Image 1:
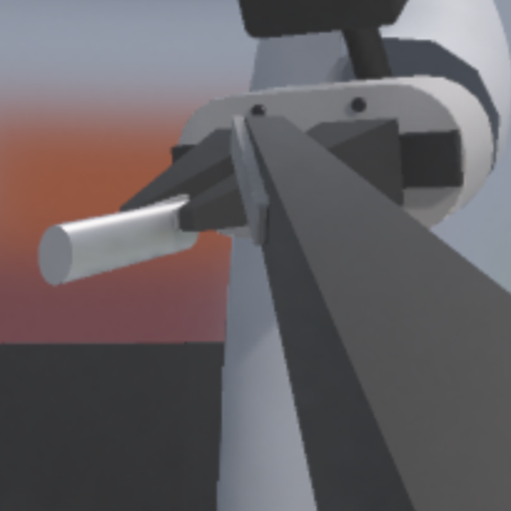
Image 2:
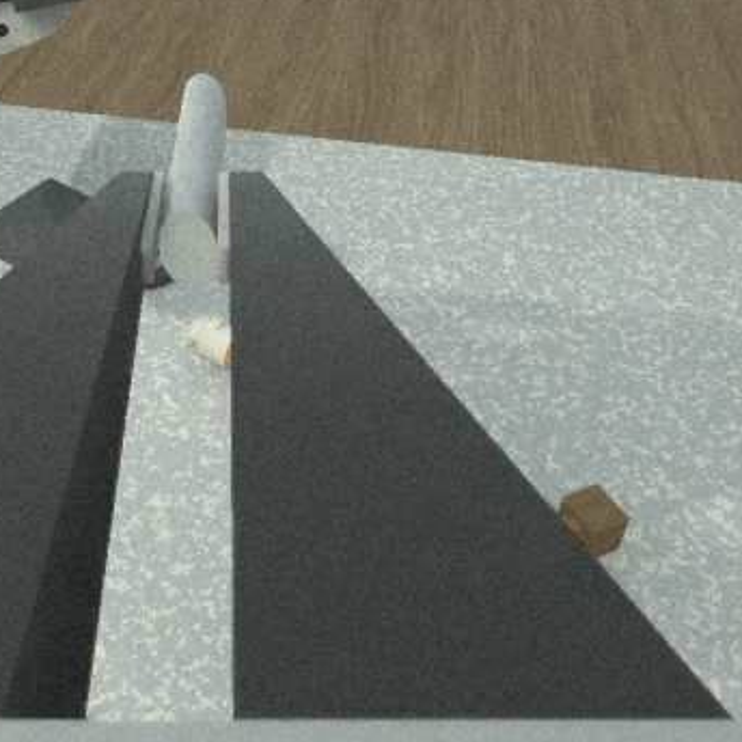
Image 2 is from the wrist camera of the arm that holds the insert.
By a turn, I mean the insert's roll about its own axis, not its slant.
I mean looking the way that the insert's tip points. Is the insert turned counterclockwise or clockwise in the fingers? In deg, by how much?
9° counterclockwise
